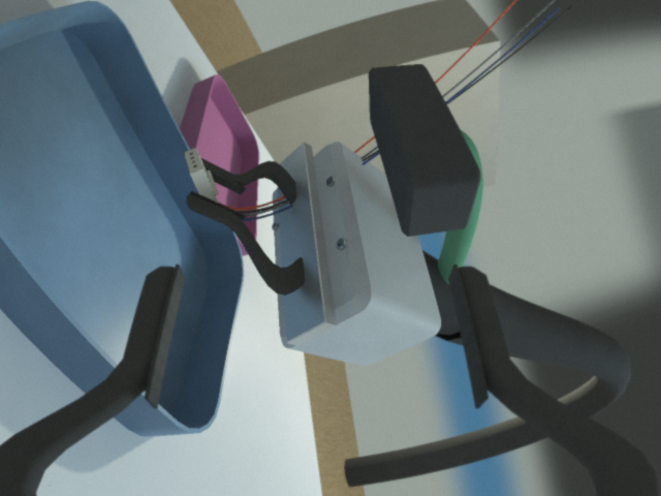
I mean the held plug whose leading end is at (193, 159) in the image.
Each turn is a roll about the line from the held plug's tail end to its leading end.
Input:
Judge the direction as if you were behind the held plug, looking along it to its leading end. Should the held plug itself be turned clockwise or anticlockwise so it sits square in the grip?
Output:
Anticlockwise
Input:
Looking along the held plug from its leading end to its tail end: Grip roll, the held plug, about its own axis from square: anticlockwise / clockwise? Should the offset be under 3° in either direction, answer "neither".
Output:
Anticlockwise
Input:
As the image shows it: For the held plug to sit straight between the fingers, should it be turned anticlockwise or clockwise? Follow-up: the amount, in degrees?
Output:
17.3° clockwise
